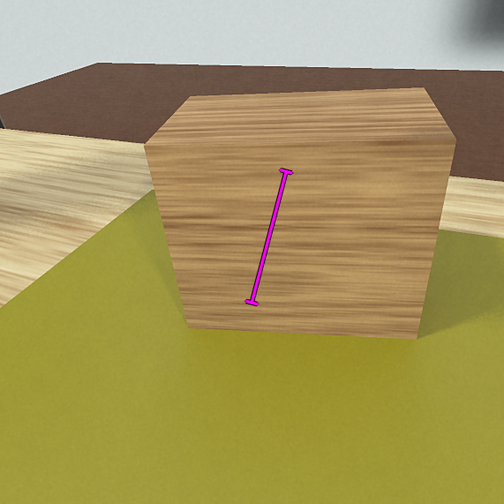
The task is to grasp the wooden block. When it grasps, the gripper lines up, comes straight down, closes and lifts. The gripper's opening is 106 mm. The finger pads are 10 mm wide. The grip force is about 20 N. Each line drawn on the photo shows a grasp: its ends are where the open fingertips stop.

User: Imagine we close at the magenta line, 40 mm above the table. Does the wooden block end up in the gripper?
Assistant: Yes
